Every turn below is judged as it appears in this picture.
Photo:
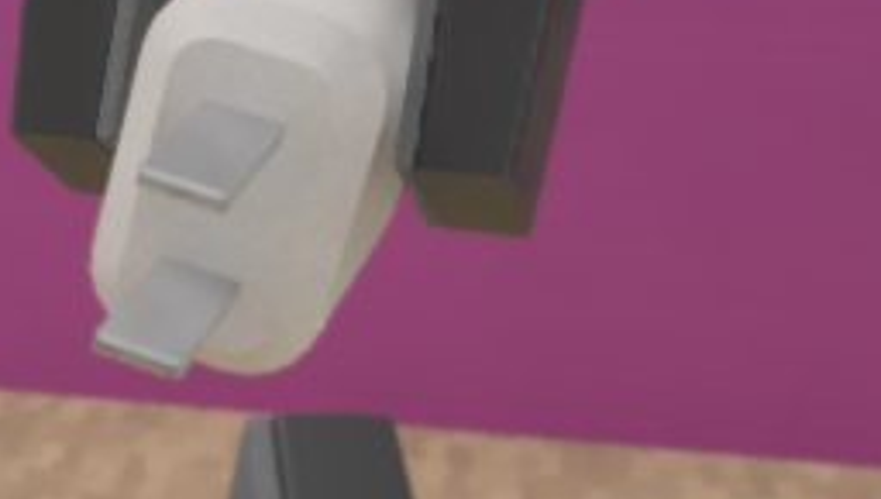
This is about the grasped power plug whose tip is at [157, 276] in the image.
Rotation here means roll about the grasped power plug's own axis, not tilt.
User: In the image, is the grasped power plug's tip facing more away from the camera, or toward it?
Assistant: toward
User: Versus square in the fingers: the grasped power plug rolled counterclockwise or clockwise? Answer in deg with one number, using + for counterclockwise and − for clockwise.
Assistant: -13.2
